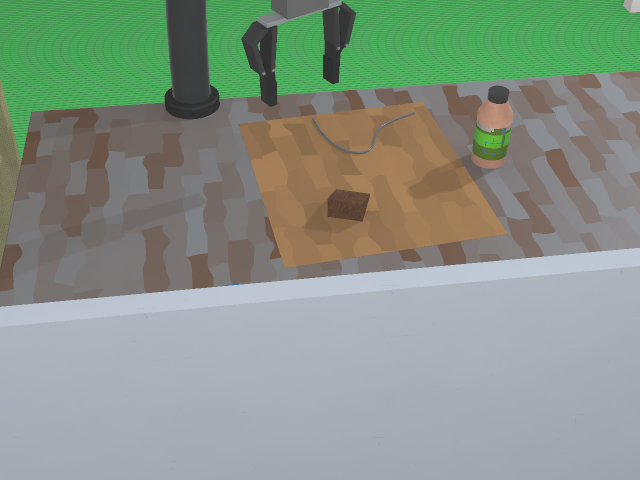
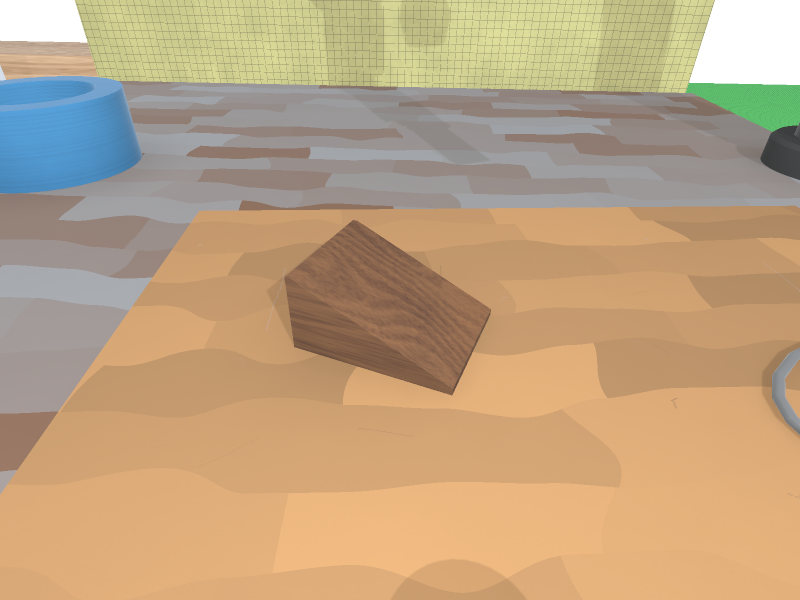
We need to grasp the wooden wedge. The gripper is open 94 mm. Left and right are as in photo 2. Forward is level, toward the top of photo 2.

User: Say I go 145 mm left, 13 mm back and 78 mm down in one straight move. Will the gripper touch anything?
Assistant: No.
